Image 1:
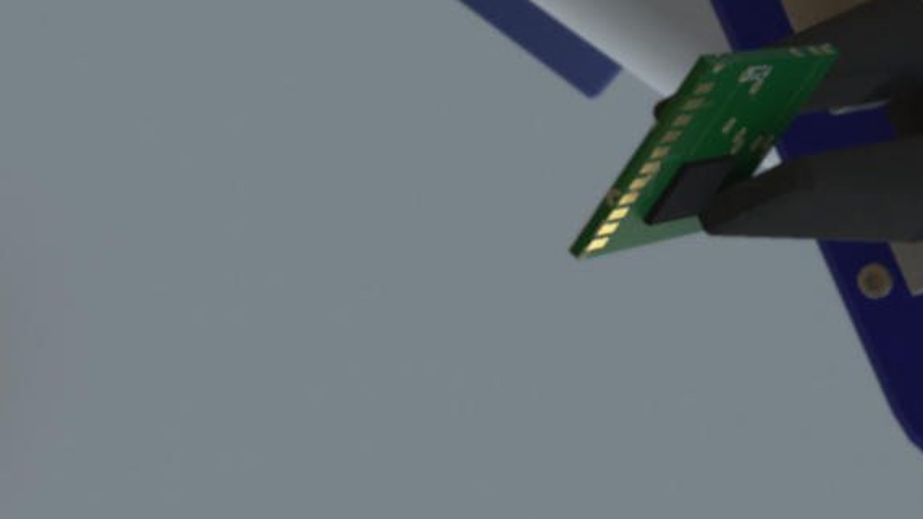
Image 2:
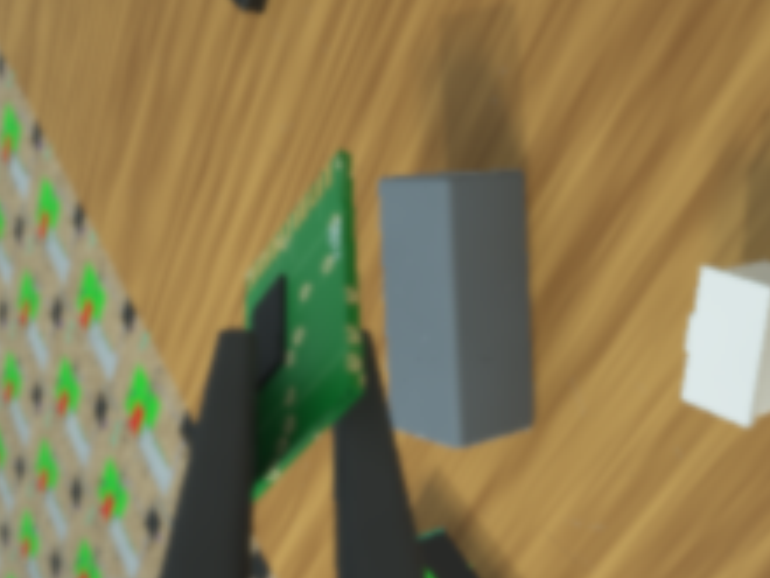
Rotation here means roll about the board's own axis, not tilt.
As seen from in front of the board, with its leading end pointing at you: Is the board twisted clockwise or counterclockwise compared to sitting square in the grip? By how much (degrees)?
28° counterclockwise
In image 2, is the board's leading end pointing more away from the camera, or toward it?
away
